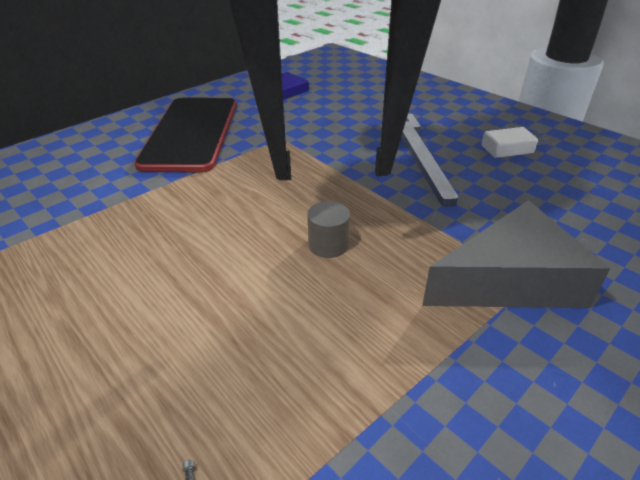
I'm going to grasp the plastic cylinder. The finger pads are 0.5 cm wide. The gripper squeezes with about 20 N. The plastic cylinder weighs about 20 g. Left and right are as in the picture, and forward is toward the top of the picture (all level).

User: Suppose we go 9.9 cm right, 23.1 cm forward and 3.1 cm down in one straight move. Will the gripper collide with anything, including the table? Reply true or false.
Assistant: false
